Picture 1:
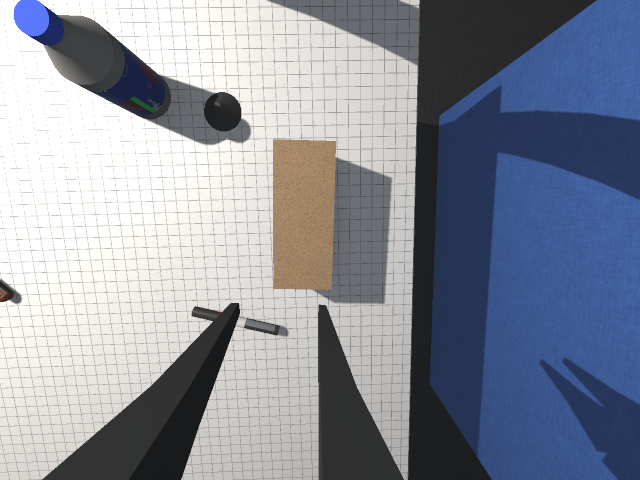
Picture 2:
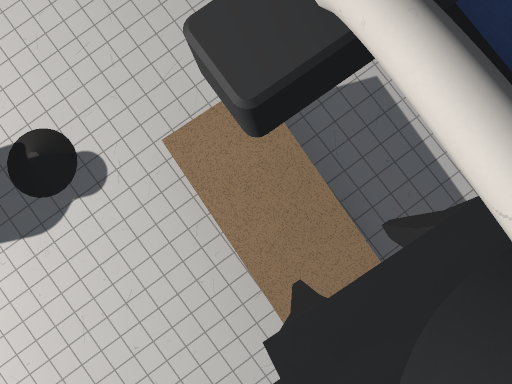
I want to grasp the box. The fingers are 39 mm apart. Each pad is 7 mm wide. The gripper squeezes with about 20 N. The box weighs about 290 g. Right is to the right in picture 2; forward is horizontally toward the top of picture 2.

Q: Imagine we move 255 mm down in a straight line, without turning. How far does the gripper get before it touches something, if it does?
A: About 195 mm
